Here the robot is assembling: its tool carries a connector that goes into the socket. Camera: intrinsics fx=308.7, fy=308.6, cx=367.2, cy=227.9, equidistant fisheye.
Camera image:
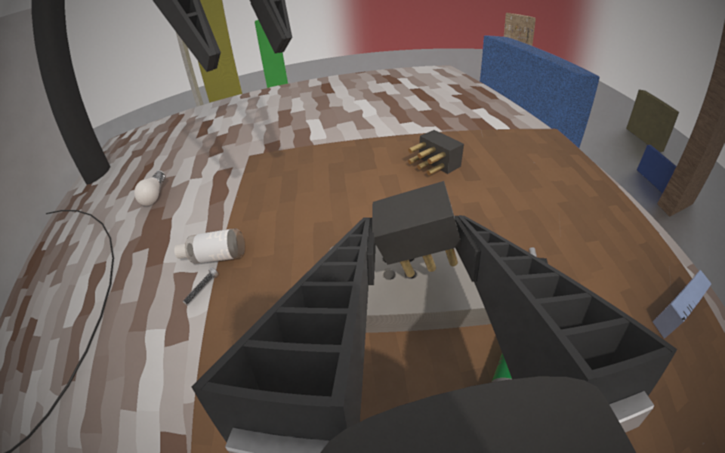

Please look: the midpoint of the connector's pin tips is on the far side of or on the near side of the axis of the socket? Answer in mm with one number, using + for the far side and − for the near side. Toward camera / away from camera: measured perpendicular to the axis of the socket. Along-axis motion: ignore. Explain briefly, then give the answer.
Lower end at (430, 259), socket at (388, 265)
Gap along the axis ≈ 9.4 mm
Pushed straight in, it lands at (429, 270)
Its miss has a component of 1.8 px to the near side
Scale that way ≈ 1.37 px/mm
Offset = 1.8 / 1.37 = 1.3 mm
Answer: -1.3
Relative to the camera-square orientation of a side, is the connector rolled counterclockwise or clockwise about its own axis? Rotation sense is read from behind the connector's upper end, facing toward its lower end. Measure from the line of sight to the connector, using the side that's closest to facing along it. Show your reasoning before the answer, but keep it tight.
Across its lower end, its midline runs from (406, 265) to (454, 253)
Square to the camera, that would run from (407, 268) to (453, 250)
So it's rolled about 10° clockwise
Answer: Clockwise
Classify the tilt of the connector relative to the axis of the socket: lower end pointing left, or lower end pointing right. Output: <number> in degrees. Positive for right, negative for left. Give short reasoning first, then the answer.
Lower end at (430, 259)
30 mm back along its center line: (415, 222)
If it were straight, that would be at (436, 219)
The difference has a component of 20.6 px left
At about 2.08 px/mm, that's 20.6 / 2.08 = 9.9 mm
Its upper end leans asin(9.9 / 30) = 19° that way, so its lower end points right
Answer: 19
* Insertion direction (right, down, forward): [0.05, 0.71, 0.70]
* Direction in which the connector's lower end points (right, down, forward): [0.38, 0.67, 0.64]
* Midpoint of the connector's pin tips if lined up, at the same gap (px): (388, 255)
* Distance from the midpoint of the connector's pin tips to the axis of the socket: 23.2 mm
